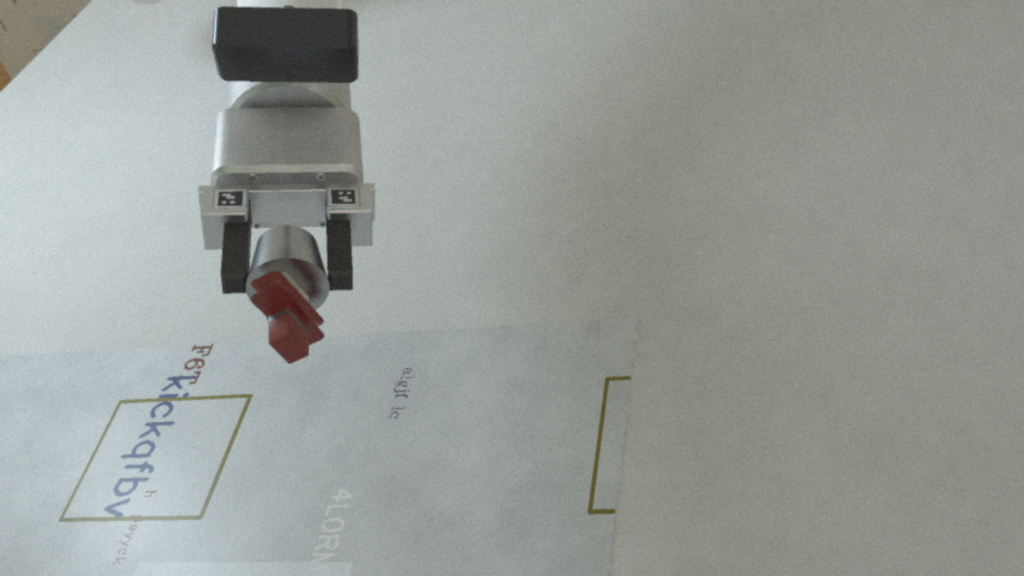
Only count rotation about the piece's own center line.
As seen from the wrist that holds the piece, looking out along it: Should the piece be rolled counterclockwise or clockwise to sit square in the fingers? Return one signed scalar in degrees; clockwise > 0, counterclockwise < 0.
-30
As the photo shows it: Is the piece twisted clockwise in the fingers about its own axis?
No
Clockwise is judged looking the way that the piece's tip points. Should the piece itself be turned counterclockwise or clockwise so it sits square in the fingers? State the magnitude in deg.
30° counterclockwise
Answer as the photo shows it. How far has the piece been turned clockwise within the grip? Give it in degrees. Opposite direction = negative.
-30
